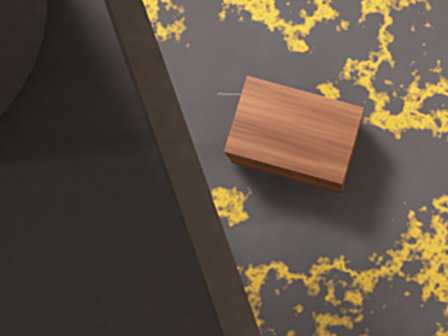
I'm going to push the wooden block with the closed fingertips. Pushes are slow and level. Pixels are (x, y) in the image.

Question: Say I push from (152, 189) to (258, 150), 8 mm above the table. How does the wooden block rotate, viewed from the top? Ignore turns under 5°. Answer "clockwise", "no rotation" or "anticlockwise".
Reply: no rotation
